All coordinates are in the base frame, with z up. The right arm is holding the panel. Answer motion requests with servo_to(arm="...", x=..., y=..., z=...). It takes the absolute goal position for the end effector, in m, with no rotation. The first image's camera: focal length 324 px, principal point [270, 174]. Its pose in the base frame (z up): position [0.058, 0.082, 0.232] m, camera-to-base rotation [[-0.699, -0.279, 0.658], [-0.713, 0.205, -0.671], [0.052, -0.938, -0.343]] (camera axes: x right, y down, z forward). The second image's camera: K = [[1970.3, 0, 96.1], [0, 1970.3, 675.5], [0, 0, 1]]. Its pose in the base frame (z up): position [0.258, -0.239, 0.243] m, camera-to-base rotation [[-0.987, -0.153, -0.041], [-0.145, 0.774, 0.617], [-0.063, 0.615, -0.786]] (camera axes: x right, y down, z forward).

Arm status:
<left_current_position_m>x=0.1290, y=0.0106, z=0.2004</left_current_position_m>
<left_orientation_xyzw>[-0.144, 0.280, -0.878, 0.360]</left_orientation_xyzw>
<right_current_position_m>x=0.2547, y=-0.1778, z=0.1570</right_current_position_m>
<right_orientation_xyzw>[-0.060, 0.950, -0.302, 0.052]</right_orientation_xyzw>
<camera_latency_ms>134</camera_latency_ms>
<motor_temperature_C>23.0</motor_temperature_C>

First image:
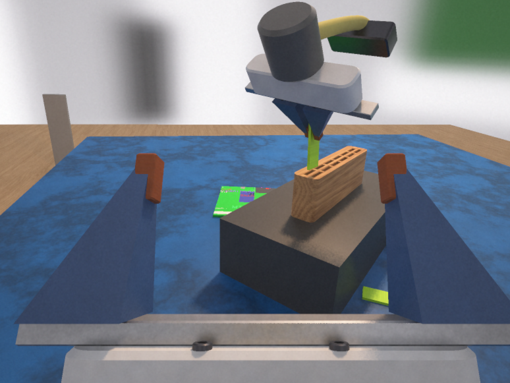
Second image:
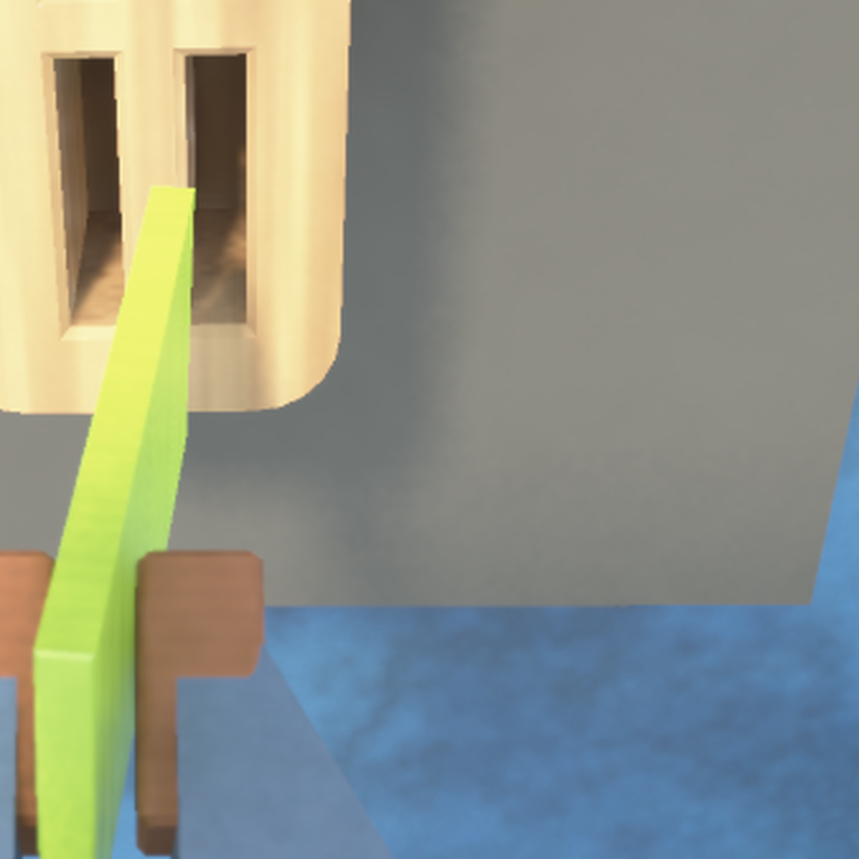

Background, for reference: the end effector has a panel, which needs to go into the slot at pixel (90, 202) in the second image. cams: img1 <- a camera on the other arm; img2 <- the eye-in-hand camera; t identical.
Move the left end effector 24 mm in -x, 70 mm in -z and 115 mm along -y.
servo_to(arm="left", x=0.1050, y=-0.1044, z=0.1304)
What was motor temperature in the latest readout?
23.0 C
